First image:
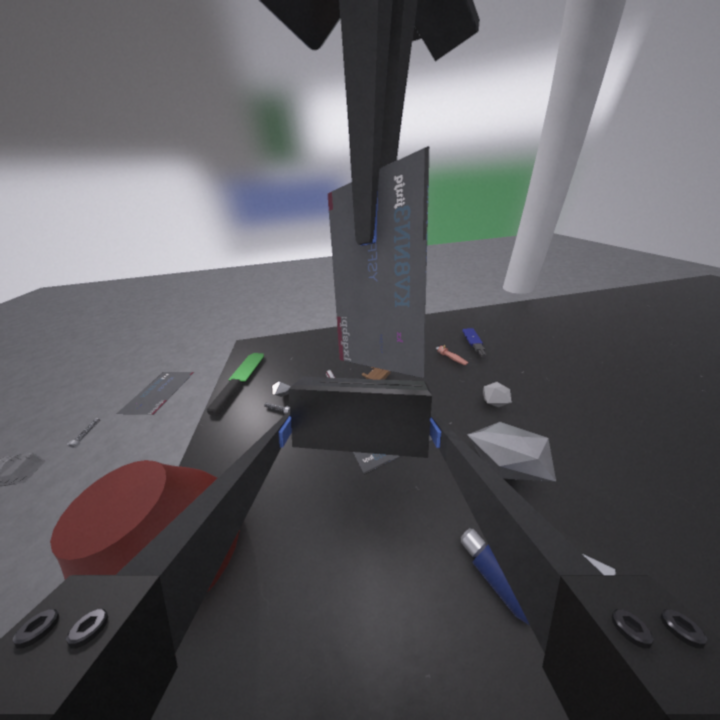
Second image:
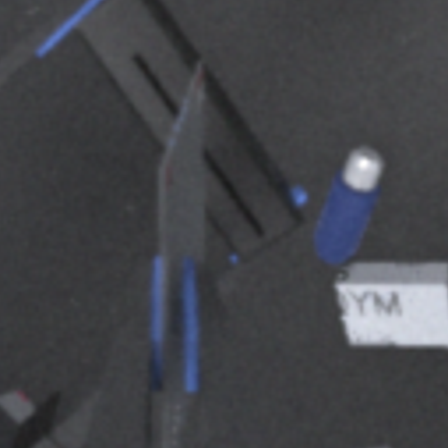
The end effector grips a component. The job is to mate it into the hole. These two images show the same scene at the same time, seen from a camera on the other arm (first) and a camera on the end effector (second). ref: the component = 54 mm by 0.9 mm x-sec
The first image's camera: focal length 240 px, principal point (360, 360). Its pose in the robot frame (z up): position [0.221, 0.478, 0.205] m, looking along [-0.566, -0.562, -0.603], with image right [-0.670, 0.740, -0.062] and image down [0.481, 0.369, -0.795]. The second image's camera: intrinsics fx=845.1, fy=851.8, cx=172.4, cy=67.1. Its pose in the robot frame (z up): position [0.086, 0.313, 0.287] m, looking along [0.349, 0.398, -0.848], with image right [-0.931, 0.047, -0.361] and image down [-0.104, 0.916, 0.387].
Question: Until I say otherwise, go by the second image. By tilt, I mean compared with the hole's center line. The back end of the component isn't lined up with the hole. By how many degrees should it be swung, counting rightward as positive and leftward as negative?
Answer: +5°

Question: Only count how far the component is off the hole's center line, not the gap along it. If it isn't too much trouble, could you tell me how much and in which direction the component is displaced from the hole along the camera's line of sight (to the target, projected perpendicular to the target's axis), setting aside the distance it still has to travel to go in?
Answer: 4 mm away from the camera

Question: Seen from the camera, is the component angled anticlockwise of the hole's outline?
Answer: No
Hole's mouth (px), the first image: (369, 383)
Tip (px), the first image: (375, 367)
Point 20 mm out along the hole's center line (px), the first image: (369, 346)
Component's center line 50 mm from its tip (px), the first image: (372, 264)
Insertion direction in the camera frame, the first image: [0.00, 0.98, 0.21]
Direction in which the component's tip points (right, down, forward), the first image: [0.05, 0.96, 0.27]
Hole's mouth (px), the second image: (200, 147)
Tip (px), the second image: (201, 174)
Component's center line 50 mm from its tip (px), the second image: (185, 259)
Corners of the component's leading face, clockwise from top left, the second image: (199, 66), (203, 66), (204, 278), (200, 278)
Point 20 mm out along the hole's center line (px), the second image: (202, 170)
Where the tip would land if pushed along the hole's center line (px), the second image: (200, 163)
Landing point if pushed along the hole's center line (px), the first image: (375, 385)

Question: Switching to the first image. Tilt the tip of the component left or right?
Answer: Left

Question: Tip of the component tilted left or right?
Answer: Right
